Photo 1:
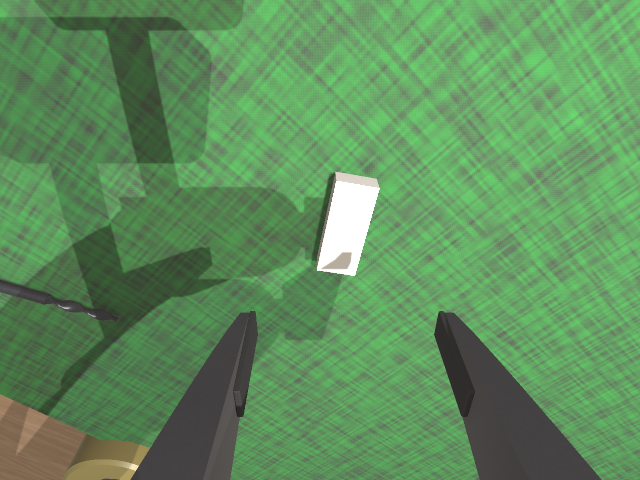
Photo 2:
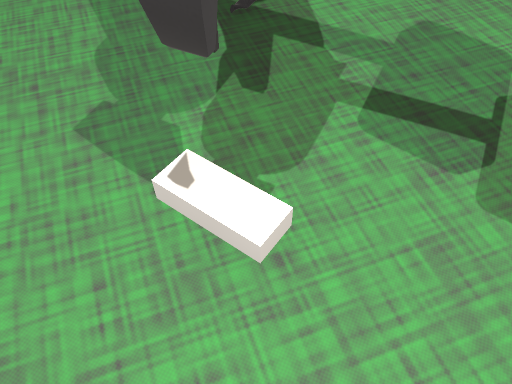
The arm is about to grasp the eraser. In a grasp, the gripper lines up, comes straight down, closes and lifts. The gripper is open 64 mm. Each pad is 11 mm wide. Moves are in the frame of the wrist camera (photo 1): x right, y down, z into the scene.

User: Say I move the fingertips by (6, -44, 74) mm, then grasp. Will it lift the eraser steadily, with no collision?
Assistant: No.
